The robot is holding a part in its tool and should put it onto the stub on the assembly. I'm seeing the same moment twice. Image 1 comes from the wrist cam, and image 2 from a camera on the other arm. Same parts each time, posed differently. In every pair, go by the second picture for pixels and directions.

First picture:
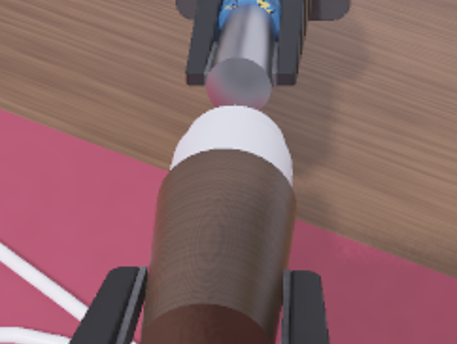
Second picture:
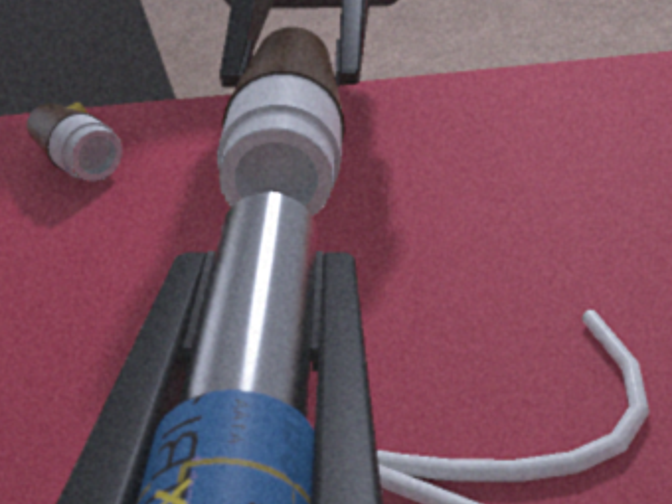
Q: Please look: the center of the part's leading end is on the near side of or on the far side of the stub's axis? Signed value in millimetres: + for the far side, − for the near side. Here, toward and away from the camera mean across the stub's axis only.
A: 5
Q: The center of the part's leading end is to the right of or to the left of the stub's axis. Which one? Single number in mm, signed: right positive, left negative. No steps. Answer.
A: 0
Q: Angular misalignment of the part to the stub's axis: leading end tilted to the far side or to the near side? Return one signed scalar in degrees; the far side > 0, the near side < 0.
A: -1.4

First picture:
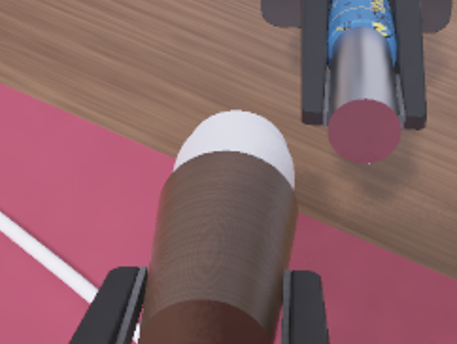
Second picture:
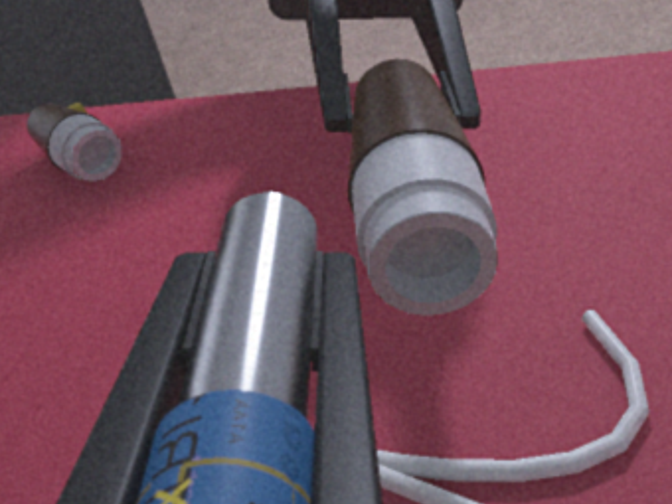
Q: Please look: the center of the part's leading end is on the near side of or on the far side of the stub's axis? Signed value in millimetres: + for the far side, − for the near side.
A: 8
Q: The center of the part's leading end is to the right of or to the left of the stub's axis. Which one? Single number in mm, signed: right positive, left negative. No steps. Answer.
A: 31
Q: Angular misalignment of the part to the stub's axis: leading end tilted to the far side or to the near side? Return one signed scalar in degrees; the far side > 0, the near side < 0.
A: 2.4

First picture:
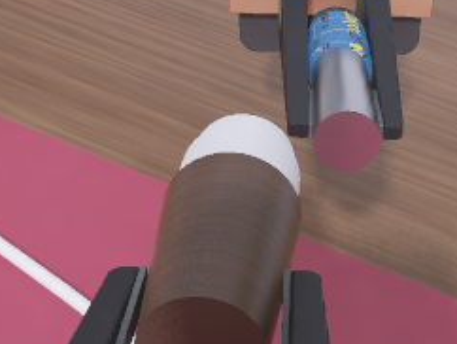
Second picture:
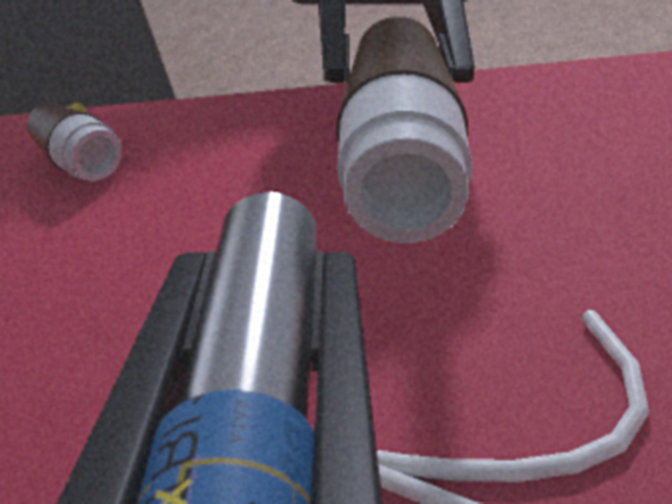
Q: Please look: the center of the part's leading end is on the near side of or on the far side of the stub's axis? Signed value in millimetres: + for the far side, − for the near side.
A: -1
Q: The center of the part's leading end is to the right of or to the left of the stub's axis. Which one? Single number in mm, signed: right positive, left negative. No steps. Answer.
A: 26
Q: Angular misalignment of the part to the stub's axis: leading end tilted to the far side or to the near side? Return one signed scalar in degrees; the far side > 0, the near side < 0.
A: 1.2
